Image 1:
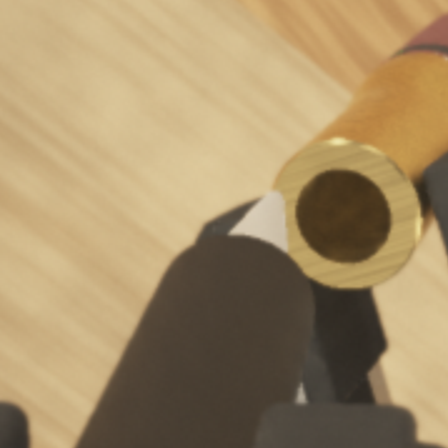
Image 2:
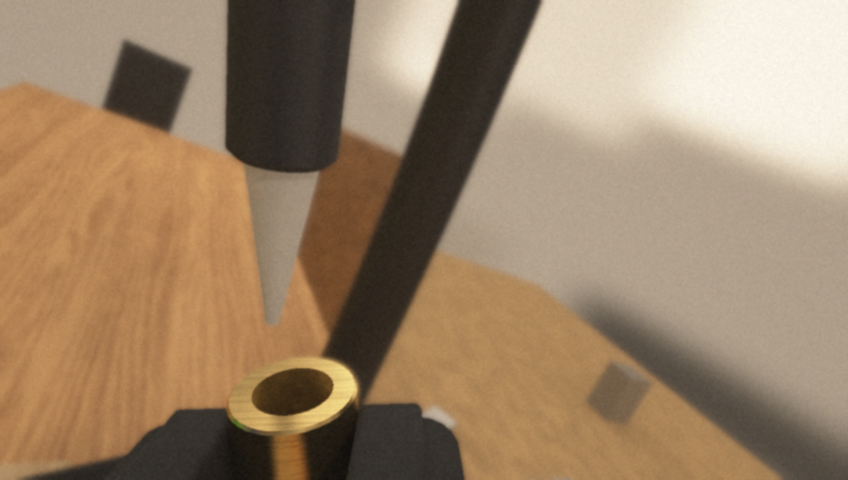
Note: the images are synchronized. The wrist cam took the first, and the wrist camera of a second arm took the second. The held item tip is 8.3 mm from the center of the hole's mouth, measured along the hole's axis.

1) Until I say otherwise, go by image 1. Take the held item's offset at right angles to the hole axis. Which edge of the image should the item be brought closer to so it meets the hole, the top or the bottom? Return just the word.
bottom
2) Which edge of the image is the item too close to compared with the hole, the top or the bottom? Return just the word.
top
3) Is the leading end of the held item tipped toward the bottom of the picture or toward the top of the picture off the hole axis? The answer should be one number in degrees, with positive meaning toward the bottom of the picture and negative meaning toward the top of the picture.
-3
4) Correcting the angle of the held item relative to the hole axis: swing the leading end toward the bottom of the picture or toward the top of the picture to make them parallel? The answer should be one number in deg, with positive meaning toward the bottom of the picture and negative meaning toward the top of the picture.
3
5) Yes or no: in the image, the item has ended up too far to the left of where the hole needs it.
Yes
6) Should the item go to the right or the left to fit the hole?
It should go to the right.
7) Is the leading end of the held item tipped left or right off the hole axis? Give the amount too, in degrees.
12° left
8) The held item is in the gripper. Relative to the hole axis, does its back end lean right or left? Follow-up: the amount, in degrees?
12° right
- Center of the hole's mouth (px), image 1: (343, 216)
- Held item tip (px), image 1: (274, 199)
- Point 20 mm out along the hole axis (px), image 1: (289, 279)
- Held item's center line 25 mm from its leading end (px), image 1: (239, 296)
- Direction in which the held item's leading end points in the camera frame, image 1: [-0.01, -0.23, 0.97]
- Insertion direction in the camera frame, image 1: [0.20, -0.18, 0.96]
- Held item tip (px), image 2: (272, 321)
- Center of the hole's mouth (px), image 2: (293, 390)
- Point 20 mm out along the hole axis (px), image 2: (280, 265)
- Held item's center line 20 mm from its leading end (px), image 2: (279, 202)
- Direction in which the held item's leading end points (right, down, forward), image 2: [-0.18, 0.90, 0.40]
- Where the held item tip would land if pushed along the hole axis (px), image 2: (277, 368)
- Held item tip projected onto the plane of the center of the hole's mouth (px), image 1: (297, 177)
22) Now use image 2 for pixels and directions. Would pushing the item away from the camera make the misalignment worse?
Yes
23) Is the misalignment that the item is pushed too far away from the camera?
Yes
